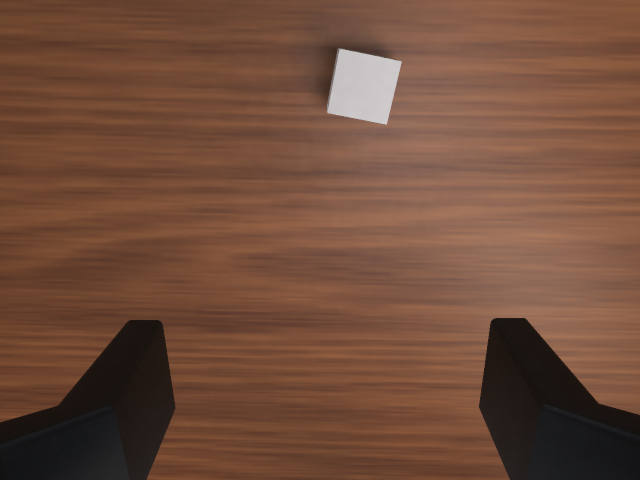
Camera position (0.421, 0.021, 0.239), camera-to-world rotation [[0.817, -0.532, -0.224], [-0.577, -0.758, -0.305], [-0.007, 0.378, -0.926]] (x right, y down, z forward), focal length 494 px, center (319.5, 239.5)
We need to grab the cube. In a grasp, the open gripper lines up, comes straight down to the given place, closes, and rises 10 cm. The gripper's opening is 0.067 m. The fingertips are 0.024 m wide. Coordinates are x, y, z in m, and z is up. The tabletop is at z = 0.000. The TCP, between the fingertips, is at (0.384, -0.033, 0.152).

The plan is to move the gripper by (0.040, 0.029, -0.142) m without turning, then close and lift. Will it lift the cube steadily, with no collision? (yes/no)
yes
